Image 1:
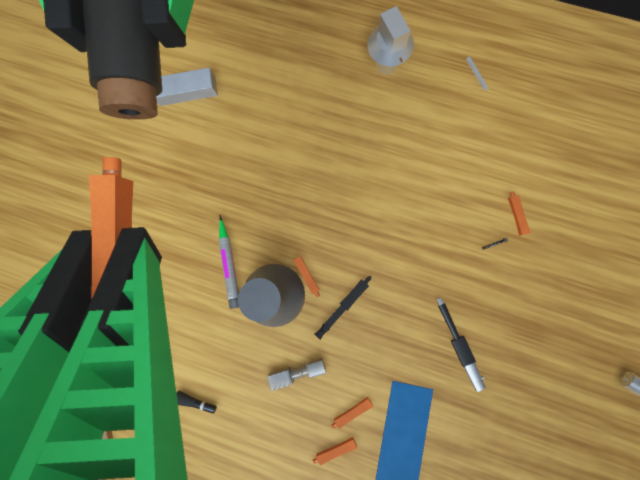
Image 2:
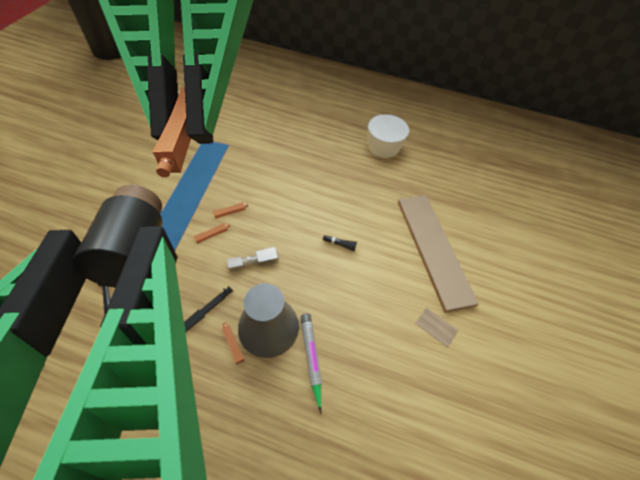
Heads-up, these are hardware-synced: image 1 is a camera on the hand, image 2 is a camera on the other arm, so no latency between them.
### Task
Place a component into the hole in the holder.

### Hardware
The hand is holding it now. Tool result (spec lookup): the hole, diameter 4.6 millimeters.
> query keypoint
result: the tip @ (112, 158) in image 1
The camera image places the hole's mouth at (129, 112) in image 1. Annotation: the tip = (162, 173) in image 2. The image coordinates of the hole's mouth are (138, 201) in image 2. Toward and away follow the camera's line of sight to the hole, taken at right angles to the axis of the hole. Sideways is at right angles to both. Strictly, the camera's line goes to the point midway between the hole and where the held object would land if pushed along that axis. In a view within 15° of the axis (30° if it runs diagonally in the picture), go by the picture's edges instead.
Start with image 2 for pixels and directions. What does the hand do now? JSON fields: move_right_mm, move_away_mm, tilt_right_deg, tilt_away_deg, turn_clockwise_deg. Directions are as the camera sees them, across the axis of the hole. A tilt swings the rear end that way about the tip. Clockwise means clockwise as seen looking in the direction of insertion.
{"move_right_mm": -2.9, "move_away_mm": 3.6, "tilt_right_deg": 0, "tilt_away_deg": 4, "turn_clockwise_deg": 0}

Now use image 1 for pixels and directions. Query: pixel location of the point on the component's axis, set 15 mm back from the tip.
(112, 221)

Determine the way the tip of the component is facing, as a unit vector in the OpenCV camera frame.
[-0.01, -1.00, 0.01]

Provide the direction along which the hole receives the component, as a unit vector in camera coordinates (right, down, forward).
[-0.05, -1.00, -0.05]

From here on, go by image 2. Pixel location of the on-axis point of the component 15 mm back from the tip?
(175, 141)

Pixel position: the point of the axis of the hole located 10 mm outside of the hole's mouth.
(148, 179)

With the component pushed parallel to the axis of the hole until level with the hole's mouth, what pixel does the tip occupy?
(152, 198)

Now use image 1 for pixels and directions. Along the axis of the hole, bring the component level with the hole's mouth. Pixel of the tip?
(108, 111)
